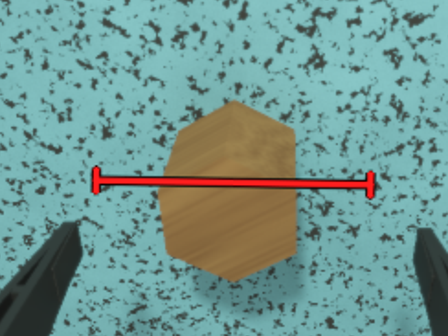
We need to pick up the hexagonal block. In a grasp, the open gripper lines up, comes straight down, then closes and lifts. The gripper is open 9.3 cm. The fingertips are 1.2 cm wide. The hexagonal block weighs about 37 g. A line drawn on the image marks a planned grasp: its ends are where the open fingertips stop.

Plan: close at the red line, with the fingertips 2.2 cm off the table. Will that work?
Yes.
